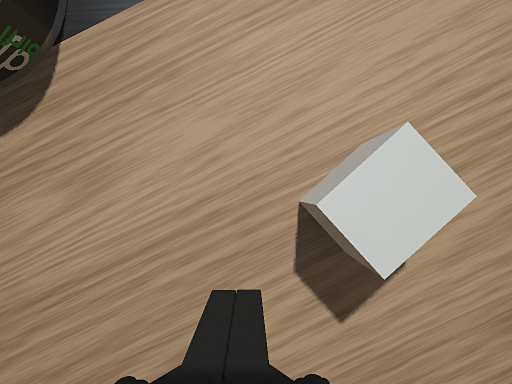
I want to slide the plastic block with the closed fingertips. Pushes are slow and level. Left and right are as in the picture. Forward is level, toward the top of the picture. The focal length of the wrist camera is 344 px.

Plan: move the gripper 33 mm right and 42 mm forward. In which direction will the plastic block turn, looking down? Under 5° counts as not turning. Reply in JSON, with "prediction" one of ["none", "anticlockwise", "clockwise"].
{"prediction": "clockwise"}

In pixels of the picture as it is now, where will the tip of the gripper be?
[327, 195]

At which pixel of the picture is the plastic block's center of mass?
[370, 199]
